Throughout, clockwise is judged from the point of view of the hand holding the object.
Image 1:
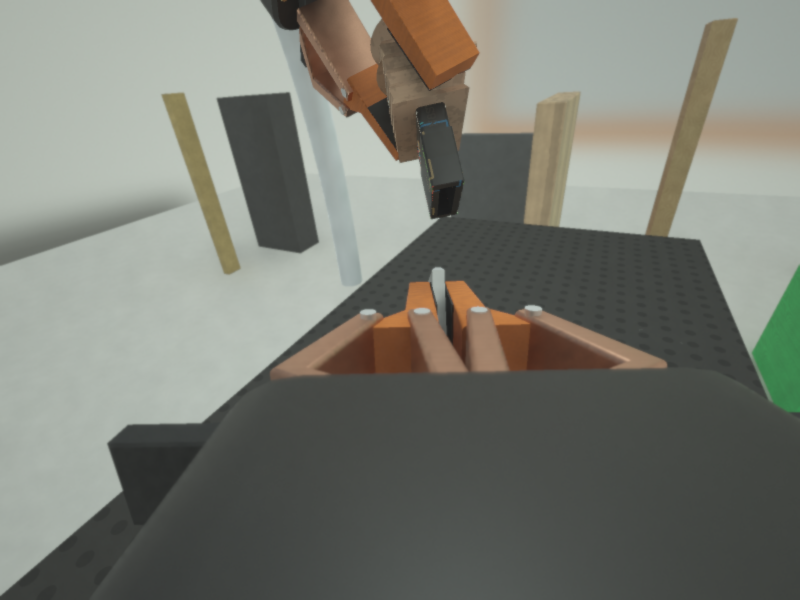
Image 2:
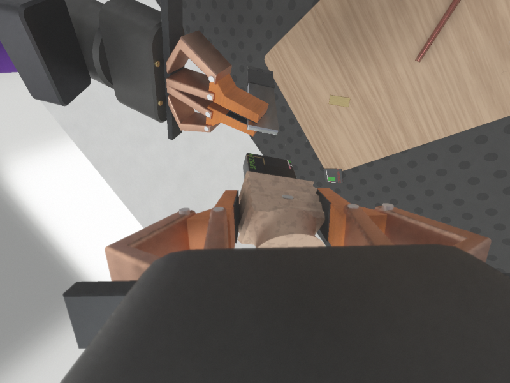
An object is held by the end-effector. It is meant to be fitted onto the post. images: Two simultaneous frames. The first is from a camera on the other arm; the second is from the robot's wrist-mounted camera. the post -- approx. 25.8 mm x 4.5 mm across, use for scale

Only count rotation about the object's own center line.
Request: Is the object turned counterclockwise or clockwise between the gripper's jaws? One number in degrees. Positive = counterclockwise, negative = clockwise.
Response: -17
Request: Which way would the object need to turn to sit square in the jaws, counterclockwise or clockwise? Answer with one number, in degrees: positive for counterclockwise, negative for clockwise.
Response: 17
